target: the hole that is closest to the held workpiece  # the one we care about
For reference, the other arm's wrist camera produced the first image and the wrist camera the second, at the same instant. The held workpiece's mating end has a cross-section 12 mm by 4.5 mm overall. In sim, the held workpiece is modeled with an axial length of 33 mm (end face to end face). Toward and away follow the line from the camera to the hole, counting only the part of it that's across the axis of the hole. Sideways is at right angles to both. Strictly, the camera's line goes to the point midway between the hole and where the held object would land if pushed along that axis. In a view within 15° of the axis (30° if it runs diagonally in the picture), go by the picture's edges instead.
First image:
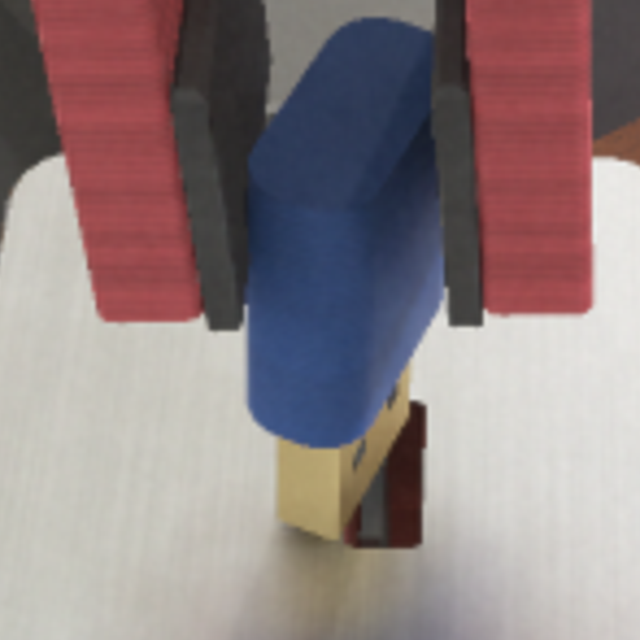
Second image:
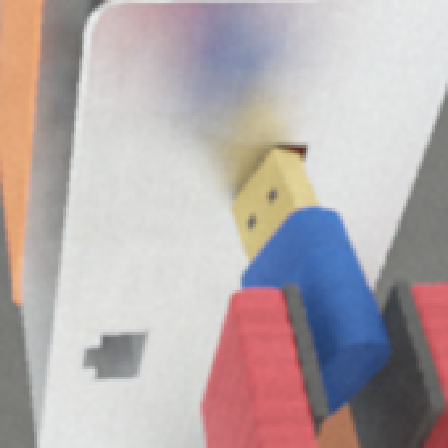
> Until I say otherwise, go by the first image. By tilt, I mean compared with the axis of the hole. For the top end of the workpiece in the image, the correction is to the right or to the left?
left
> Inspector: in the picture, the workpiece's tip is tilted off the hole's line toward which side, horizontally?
Left
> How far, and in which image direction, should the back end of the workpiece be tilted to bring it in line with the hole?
3° to the left
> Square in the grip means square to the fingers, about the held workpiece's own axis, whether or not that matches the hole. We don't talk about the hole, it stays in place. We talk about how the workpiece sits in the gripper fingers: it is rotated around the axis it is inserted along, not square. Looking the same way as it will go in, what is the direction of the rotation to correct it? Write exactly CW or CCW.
CCW
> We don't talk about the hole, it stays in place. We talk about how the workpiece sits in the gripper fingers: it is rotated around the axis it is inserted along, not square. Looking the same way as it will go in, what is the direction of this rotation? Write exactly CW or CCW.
CW
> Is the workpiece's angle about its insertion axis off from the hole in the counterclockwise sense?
No.
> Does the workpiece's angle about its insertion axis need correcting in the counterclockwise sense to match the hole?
Yes.
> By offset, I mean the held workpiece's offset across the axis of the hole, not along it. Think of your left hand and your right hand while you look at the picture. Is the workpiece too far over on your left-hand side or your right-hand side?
It's too far over on the left-hand side.
